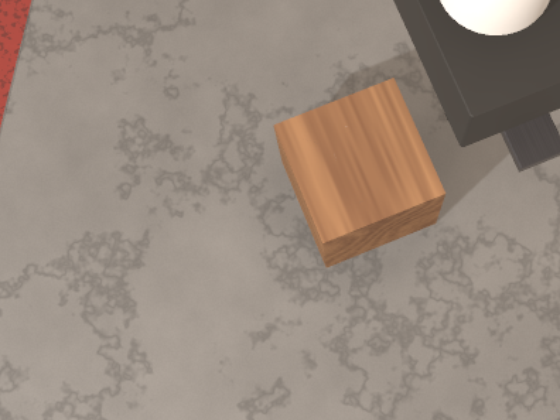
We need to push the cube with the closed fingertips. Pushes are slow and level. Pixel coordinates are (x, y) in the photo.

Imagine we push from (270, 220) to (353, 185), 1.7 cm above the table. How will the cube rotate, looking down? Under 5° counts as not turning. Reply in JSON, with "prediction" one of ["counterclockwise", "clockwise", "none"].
{"prediction": "none"}
